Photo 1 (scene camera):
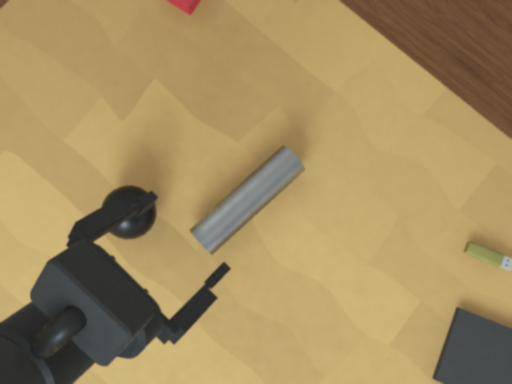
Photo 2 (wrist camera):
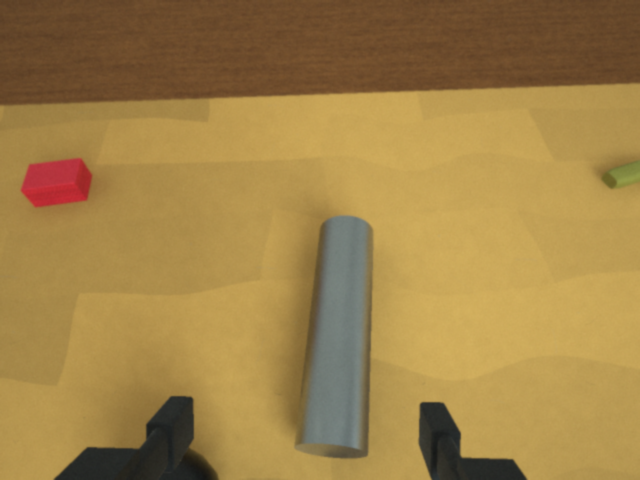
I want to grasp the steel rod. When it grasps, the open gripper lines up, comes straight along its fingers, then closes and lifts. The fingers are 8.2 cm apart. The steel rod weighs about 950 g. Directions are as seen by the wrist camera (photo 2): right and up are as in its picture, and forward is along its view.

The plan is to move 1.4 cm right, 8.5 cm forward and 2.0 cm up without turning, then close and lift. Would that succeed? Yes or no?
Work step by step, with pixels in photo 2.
Open fingertips: (262, 319) and (407, 321)
Their height above the table: 1.5 cm
Way in: clear.
The fingers overlap it by 3.1 cm from their tips.
Width at the pads: 3.5 cm
Once gripped, the pads press on it head-on.
Weight: about 950 g
Center of mass: (339, 324)
The pads can hold that.
Answer: Yes
